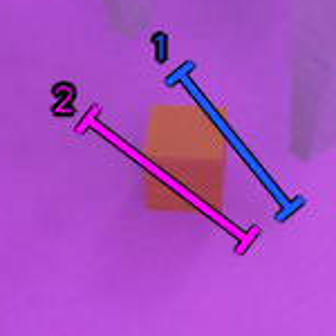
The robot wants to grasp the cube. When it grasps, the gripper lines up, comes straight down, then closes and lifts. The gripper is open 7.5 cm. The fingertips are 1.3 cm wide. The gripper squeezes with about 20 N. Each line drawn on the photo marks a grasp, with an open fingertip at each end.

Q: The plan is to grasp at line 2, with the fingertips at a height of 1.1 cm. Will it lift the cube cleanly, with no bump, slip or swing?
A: No.
